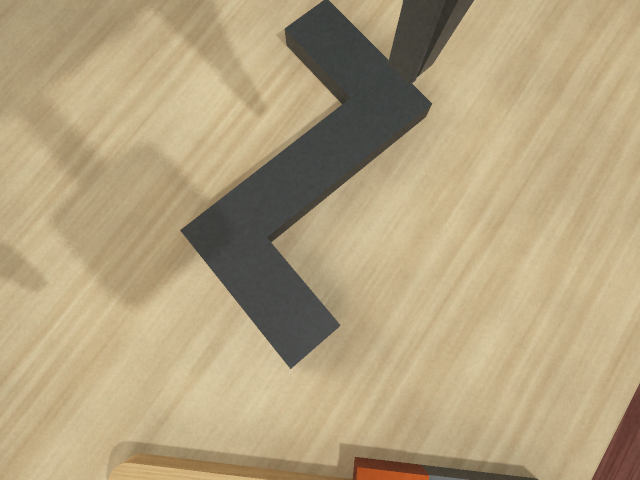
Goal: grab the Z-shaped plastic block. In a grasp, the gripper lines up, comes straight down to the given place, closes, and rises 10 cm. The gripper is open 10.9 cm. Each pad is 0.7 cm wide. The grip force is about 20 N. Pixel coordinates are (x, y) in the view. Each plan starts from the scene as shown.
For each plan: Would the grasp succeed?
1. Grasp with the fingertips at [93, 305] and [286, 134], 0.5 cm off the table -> No.
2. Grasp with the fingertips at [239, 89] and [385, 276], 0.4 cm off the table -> Yes.
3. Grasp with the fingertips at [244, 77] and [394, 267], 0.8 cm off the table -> Yes.
